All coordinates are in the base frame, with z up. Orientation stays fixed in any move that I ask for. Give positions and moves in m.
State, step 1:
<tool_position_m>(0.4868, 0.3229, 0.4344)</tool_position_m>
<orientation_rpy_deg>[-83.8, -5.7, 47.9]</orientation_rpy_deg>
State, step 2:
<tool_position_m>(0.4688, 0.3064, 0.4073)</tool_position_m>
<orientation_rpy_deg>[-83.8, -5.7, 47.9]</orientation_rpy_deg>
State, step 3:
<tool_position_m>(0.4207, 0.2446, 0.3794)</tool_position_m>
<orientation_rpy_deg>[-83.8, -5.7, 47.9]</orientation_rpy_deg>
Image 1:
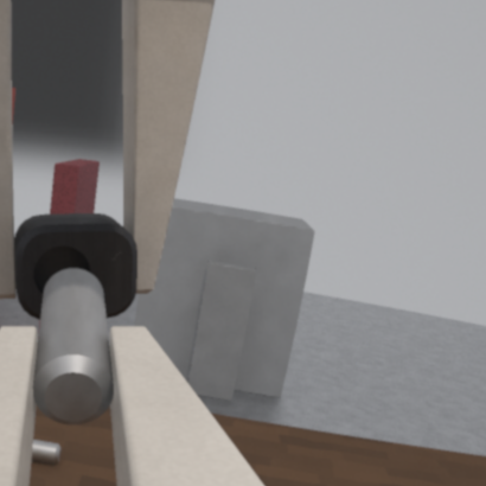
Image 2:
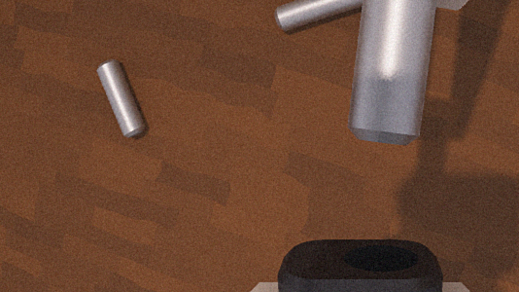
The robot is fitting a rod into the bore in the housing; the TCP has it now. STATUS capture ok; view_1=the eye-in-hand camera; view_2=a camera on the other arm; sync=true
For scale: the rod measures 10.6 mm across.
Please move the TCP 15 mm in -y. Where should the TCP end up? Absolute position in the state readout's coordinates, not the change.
(0.4207, 0.2296, 0.3794)

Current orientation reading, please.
[-83.8, -5.7, 47.9]

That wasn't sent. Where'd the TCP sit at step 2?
(0.4688, 0.3064, 0.4073)

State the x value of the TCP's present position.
0.4207
